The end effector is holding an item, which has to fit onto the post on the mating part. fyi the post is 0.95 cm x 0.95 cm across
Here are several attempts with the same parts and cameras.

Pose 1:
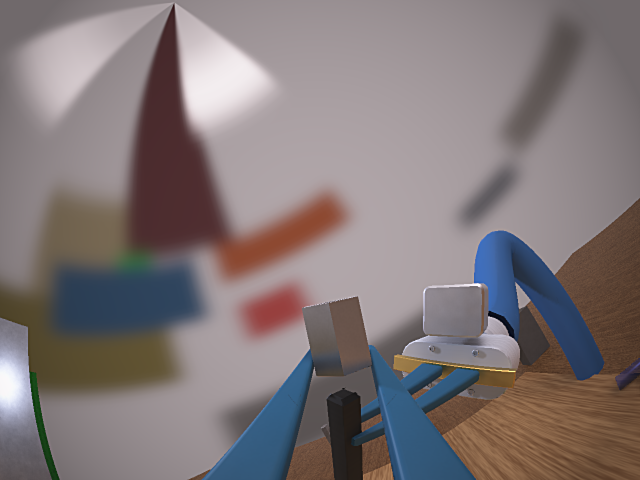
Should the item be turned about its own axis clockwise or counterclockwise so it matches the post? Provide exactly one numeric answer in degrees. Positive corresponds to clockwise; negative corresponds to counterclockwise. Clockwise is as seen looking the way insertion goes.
16.0
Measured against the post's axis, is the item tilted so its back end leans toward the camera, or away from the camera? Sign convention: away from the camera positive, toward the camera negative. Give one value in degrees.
7.6
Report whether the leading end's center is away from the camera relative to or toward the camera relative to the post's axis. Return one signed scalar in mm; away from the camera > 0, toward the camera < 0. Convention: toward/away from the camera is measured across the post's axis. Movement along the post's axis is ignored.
0.7
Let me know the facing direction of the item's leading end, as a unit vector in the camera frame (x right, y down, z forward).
[0.20, 0.96, -0.21]

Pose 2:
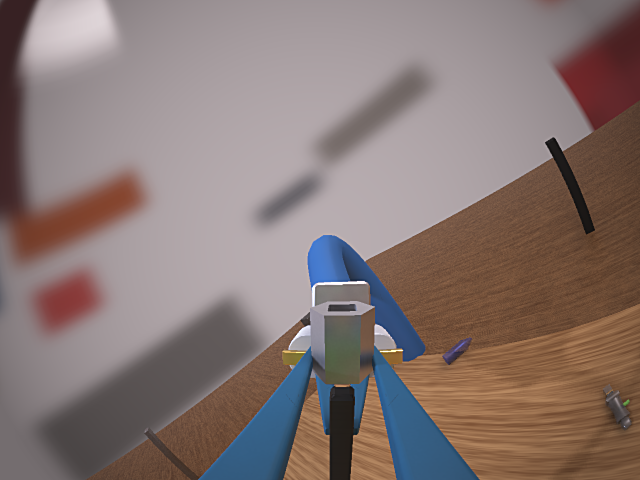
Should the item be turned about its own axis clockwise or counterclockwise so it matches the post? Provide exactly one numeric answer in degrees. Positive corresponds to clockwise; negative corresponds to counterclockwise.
0.0
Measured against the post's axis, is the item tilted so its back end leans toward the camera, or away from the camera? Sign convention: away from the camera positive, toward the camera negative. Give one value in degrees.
0.0
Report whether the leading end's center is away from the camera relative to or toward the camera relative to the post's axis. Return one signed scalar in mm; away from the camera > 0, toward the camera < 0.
0.0
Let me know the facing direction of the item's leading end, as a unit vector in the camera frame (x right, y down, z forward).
[0.03, 1.00, 0.00]

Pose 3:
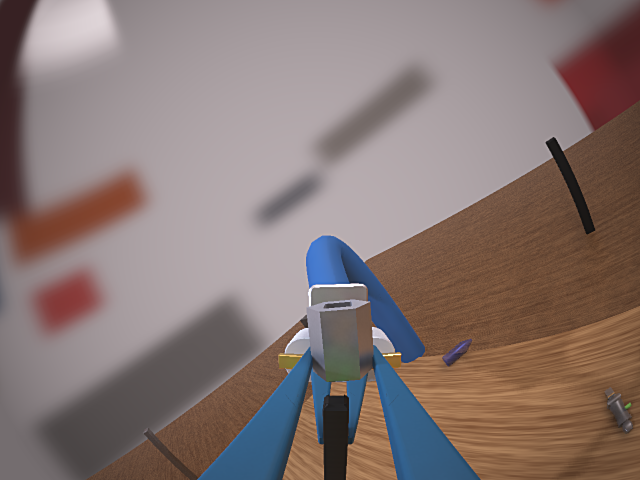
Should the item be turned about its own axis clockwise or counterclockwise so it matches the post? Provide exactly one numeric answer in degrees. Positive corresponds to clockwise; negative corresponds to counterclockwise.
0.0
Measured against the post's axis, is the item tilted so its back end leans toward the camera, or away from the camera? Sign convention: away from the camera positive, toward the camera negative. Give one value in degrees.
4.2
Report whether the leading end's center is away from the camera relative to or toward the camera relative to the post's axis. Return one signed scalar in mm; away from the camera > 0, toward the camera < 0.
4.6
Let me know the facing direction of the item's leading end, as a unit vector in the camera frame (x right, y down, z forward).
[0.09, 0.99, -0.08]

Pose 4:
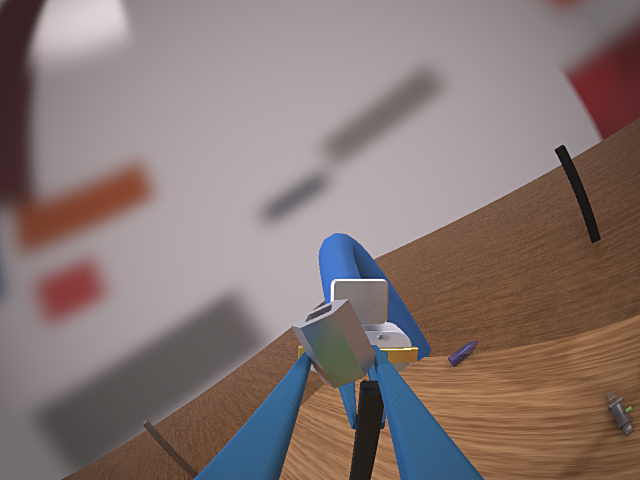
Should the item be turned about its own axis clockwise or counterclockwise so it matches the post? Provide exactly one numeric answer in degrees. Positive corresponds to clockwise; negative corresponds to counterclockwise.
1.1
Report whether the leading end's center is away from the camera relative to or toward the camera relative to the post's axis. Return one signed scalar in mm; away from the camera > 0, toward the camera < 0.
-2.5
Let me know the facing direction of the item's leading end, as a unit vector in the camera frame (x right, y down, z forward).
[0.45, 0.89, -0.05]

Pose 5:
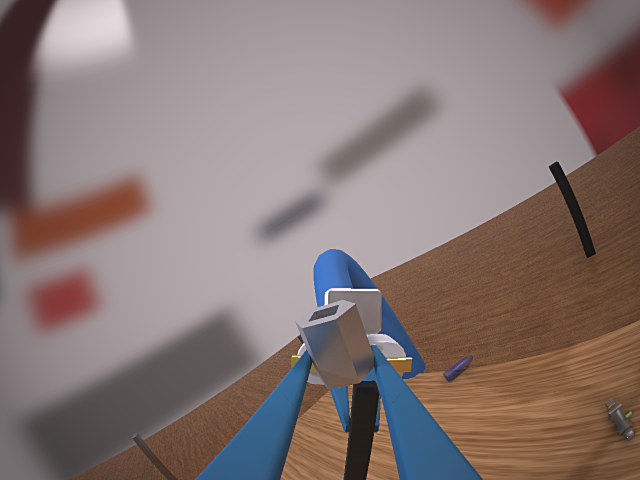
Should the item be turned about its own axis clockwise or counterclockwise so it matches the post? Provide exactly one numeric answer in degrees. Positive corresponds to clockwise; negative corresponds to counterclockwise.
-7.9
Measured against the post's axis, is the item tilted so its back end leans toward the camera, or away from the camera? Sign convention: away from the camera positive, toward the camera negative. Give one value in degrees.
-9.2
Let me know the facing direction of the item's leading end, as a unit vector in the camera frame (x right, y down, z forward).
[0.35, 0.94, 0.02]

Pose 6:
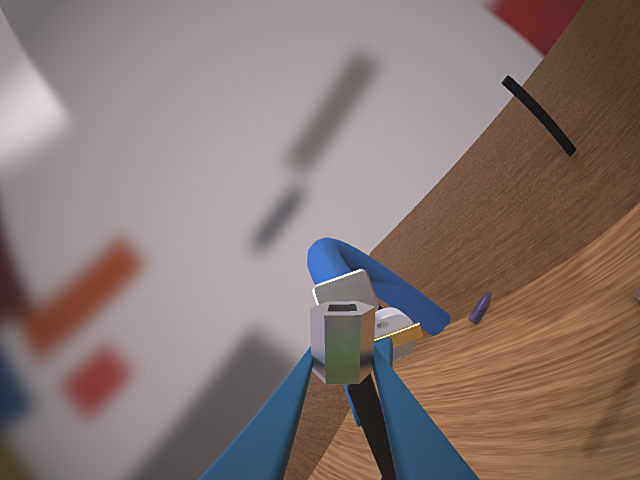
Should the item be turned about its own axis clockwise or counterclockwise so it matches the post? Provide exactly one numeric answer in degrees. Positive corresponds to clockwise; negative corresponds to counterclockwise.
0.0
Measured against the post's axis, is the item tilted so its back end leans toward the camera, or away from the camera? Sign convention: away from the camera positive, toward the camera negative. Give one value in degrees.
-2.8
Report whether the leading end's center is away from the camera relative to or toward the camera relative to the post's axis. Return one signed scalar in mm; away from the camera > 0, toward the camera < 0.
0.8
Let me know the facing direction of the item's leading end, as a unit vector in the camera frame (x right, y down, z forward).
[0.03, 1.00, 0.00]

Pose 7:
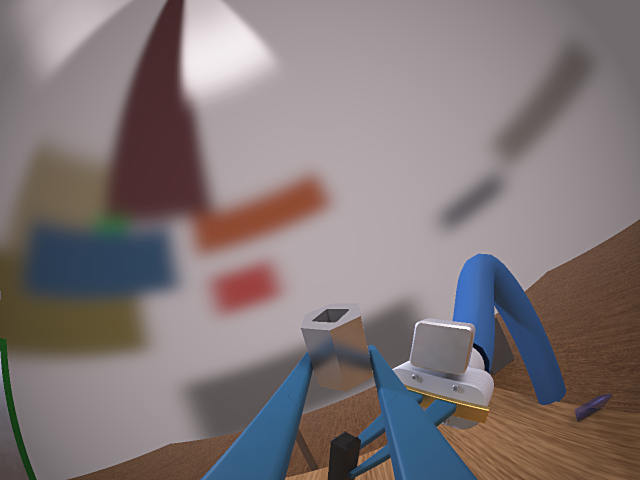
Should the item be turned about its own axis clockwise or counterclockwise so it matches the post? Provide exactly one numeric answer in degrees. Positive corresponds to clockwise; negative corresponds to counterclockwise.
10.6
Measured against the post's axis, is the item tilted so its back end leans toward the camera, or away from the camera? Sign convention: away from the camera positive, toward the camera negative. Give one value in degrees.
-9.4
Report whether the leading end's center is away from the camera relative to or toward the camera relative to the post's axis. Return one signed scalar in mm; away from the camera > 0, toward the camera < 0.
1.9
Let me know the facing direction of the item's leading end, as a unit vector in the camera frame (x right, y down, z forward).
[0.24, 0.96, 0.11]
